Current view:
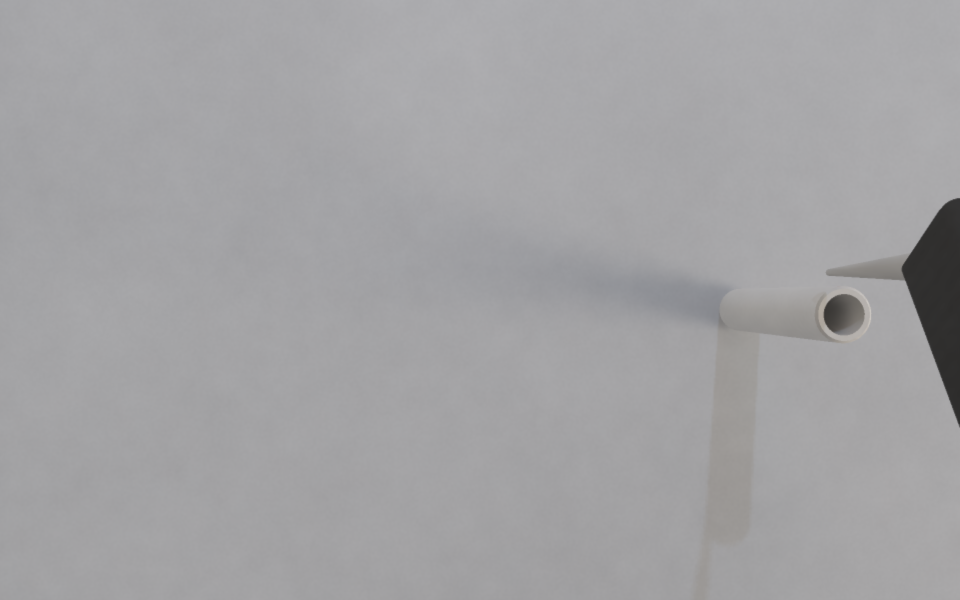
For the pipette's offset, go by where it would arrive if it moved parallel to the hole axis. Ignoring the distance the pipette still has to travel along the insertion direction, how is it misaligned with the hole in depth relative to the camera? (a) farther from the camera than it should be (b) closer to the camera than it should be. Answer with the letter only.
b

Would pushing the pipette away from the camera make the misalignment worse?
No

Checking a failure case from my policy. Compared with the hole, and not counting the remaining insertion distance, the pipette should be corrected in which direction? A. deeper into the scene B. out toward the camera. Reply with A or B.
A

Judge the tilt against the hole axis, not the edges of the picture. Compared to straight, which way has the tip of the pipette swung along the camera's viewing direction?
Away from the camera

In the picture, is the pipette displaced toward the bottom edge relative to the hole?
No

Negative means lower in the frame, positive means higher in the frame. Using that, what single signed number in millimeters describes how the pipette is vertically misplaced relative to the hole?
+6.6 mm

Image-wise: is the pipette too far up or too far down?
Too far up
